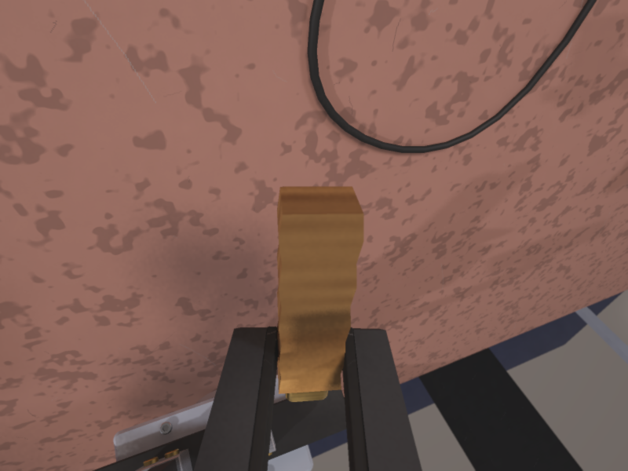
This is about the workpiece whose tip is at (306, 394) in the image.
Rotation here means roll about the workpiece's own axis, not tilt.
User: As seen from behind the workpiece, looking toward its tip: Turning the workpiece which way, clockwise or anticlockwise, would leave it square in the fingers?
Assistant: clockwise

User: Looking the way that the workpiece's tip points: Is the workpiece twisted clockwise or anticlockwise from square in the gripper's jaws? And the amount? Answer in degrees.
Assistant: anticlockwise, 6 degrees
